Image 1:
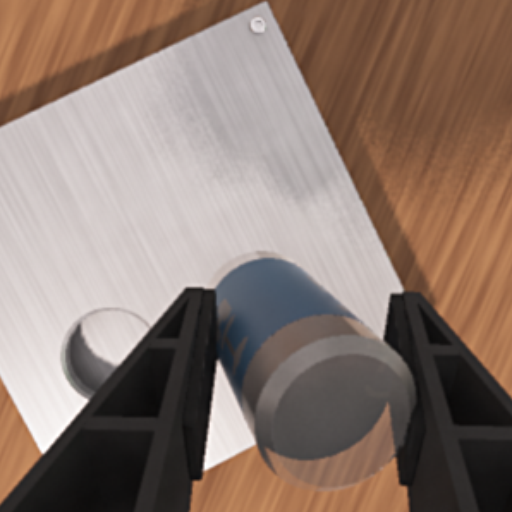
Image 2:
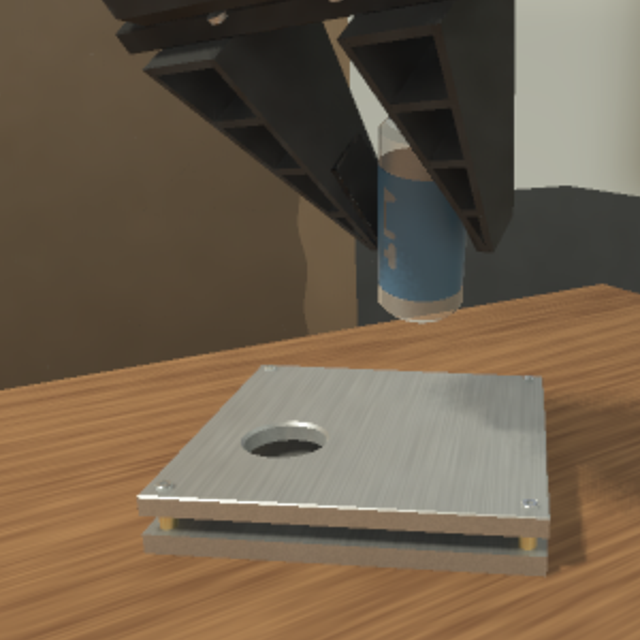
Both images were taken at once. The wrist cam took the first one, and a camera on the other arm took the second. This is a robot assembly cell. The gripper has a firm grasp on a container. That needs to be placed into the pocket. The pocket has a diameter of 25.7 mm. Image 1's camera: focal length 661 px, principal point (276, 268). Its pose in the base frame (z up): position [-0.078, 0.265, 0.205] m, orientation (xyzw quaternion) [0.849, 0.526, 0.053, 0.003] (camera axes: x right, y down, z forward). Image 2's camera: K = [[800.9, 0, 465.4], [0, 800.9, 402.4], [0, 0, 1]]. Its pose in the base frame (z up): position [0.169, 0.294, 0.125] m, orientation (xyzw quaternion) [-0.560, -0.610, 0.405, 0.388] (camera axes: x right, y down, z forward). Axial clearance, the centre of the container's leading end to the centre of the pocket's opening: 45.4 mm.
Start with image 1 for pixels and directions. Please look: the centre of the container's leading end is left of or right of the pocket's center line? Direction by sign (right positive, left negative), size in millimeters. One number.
38.3
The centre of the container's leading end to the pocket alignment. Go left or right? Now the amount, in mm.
38.3 mm left
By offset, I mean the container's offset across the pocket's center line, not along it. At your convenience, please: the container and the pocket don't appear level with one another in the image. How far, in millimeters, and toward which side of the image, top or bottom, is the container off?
Toward the top, 19.6 mm
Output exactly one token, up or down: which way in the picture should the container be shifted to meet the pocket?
down
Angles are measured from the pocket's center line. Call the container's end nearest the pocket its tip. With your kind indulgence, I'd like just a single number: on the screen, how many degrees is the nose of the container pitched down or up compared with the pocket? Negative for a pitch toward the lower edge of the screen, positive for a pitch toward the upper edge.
+12°
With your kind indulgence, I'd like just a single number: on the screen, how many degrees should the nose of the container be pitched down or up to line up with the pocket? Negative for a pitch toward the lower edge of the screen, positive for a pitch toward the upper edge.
-12°
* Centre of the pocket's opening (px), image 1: (111, 356)
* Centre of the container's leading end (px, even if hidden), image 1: (256, 303)
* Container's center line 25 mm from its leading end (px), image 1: (287, 346)
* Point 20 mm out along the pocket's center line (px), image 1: (98, 371)
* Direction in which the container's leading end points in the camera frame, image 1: [-0.25, -0.26, 0.93]
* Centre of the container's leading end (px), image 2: (419, 304)
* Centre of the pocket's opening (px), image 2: (285, 438)
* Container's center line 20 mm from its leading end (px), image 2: (422, 242)
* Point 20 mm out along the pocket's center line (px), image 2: (281, 379)
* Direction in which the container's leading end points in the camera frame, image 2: [-0.07, 0.80, 0.60]
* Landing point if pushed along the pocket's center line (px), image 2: (420, 444)
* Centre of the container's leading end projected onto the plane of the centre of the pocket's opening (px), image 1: (247, 285)
